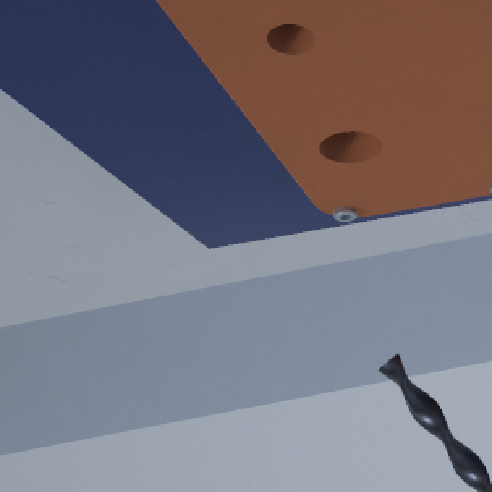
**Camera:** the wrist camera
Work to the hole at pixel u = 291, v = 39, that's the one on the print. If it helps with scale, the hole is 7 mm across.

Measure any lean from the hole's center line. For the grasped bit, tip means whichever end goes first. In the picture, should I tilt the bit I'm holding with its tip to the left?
No
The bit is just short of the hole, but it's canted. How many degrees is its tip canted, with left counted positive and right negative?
+27.7°
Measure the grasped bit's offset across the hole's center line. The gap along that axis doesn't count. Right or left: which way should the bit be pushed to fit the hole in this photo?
It should be pushed to the left.
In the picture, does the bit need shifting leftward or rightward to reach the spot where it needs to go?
It needs shifting leftward.
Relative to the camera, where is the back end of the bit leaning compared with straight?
Away from the camera
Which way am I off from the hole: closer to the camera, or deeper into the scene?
Deeper into the scene.
